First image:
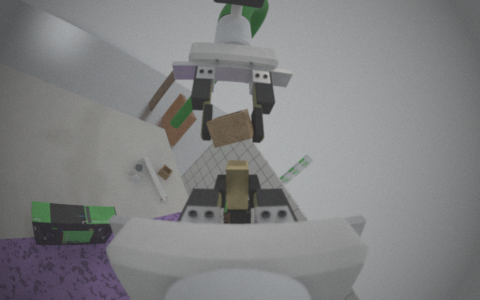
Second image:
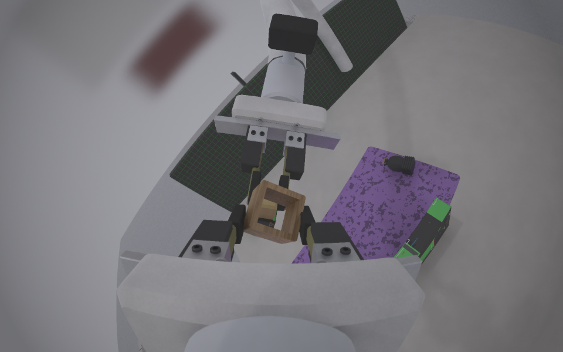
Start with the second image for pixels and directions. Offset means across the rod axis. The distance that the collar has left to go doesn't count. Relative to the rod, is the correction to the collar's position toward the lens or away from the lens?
Away from the lens
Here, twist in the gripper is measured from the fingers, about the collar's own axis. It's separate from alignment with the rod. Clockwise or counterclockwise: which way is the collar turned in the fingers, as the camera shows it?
clockwise
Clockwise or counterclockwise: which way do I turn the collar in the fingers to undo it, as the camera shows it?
counterclockwise
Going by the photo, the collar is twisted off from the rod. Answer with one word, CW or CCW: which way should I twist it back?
CCW
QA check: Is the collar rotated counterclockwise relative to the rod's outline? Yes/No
No
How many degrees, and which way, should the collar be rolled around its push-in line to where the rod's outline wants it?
6° counterclockwise.
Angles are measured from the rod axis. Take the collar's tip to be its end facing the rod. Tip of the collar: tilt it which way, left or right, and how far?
16° to the right
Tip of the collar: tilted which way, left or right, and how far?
16° to the left
